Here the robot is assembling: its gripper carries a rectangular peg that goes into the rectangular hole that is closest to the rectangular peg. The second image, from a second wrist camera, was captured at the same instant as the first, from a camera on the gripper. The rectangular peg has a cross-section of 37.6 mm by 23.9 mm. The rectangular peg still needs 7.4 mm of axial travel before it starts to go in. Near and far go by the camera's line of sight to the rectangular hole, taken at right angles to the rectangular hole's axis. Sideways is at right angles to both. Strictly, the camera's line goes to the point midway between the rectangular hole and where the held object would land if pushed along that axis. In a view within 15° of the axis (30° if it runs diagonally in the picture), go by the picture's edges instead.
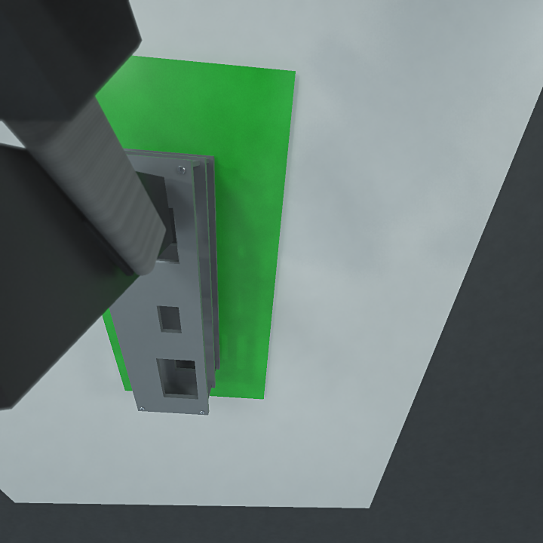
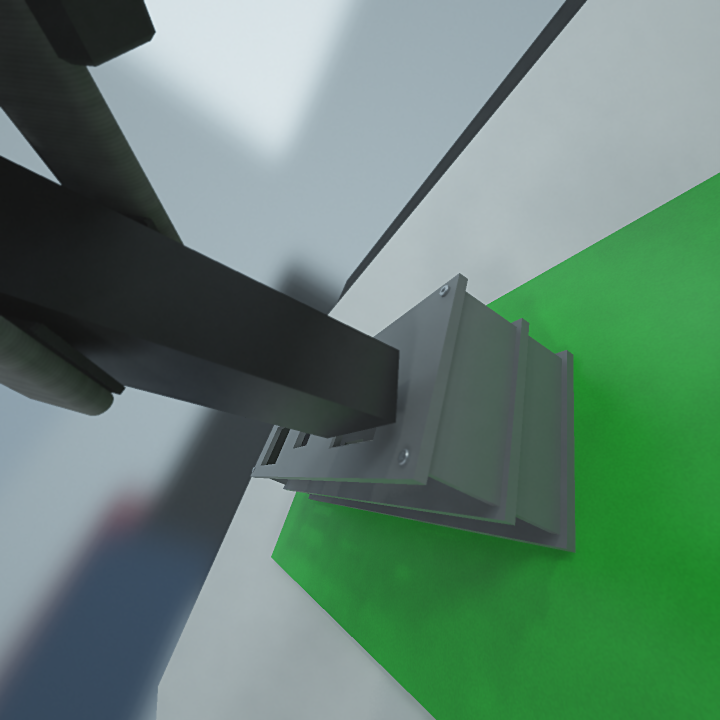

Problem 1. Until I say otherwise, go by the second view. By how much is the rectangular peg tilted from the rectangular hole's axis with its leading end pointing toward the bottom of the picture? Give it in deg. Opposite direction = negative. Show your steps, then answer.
Leading end at [363, 398]
50 mm back along its center line: [218, 347]
If it were straight, that would be at [227, 328]
The difference has a component of 20.3 px toward the bottom of the picture
At about 3.49 px/mm, that's 20.3 / 3.49 = 5.8 mm
Its tail end leans asin(5.8 / 50) = 7° that way, so its leading end points toward the top of the picture
Final answer: -7
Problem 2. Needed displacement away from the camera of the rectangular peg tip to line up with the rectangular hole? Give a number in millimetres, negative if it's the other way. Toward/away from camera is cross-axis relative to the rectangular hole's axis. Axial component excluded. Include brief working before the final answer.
The second view: leading end at [363, 398], rectangular hole at [358, 414]
The first view: leading end at [148, 210], rectangular hole at [157, 235]
Let g be the gap along the axis, d the offset away from the second view's camera, and s the offset downward in the second view
s ≈ -6.2 mm
In the second view it looks 0.7 mm out along the axis: 0.94 g + 0.35 d + 0.01 s = 0.7
In the first view it looks -6.3 mm out along the axis: 0.53 g + 0.73 d - 0.42 s = -6.3
Solving: g = 7.3 mm, d = -17.5 mm
Final answer: 17.5
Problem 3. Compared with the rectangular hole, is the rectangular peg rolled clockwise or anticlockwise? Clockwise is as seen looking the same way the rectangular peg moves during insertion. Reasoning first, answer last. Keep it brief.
Across its leading end, its midline runs from [360, 428] to [366, 370]
Matched to the rectangular hole, that would run from [358, 429] to [367, 370]
So it's rolled about 4° anticlockwise
Final answer: Anticlockwise
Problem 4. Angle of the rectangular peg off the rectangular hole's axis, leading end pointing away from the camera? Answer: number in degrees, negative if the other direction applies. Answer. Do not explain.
13
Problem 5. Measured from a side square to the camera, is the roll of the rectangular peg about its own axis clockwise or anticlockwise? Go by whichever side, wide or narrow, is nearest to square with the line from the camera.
Anticlockwise
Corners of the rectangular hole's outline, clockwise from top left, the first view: [133, 205], [172, 208], [178, 262], [143, 260]
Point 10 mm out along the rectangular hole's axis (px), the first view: [150, 241]
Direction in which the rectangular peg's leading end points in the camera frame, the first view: [-0.19, -0.31, 0.93]
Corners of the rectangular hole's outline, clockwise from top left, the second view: [348, 397], [390, 377], [372, 438], [330, 446]
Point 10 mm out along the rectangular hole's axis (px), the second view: [336, 404]
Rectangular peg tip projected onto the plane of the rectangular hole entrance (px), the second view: [380, 407]
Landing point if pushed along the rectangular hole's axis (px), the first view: [153, 207]
